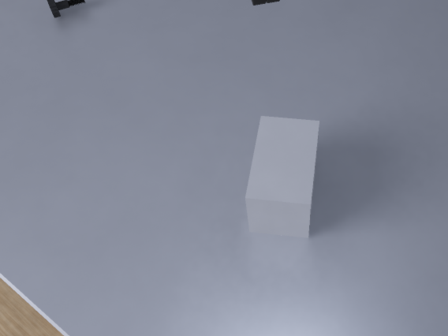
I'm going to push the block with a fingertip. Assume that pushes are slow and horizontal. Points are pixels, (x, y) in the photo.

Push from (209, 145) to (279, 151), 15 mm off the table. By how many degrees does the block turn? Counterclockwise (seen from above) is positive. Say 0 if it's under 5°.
-41
